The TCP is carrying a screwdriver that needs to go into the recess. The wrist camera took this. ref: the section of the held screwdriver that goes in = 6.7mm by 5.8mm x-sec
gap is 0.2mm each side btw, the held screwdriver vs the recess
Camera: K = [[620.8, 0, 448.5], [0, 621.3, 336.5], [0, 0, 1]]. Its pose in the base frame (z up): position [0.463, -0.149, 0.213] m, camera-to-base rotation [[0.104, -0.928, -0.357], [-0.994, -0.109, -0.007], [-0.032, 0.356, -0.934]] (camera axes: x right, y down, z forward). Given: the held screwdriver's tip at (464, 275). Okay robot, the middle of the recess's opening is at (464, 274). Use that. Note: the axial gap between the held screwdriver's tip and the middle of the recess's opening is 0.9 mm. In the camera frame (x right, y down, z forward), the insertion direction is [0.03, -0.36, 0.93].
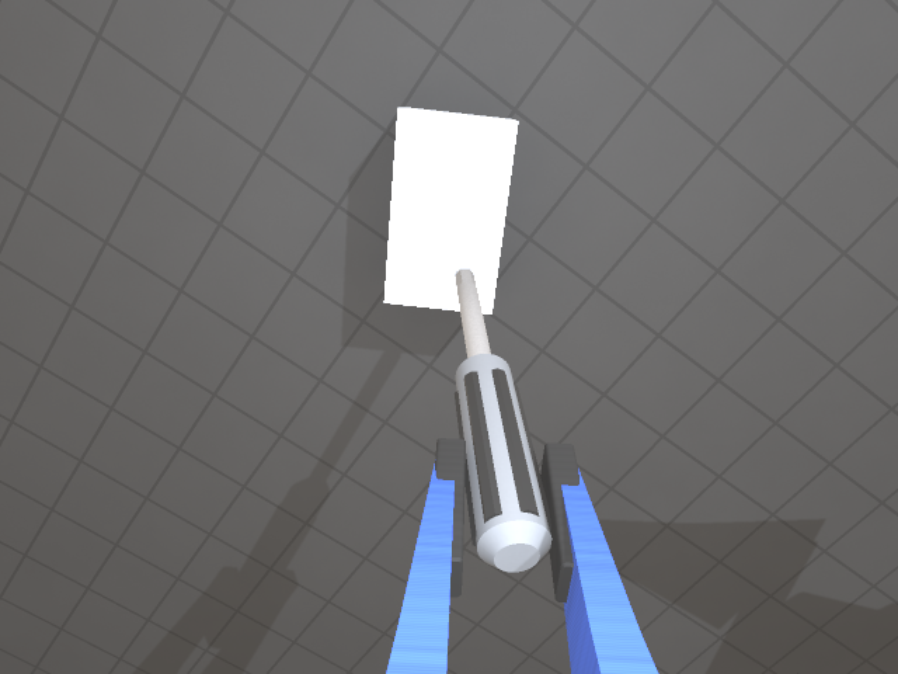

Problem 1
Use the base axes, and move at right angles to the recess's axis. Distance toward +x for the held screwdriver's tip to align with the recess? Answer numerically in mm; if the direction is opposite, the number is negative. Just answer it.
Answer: 0.0

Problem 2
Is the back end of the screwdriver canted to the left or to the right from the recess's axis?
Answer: Right

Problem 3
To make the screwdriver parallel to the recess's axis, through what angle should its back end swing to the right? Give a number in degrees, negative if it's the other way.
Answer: -6

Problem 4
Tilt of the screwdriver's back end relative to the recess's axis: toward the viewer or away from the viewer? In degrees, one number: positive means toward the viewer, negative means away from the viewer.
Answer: -14

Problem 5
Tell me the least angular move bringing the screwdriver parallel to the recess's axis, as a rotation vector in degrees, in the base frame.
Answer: [-7, 13, 0]

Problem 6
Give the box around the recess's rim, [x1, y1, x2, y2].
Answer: [454, 265, 474, 283]

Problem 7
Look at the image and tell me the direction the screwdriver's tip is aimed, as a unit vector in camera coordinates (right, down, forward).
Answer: [-0.07, -0.57, 0.82]

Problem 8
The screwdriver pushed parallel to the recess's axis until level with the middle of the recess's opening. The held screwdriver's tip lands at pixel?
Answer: (464, 274)
